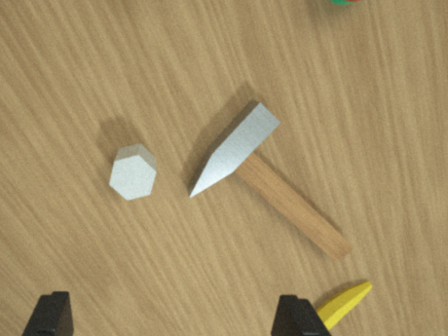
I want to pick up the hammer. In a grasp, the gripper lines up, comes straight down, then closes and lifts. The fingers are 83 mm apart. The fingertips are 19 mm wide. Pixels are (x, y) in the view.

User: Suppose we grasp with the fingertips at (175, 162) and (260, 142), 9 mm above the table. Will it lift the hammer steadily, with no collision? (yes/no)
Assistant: no
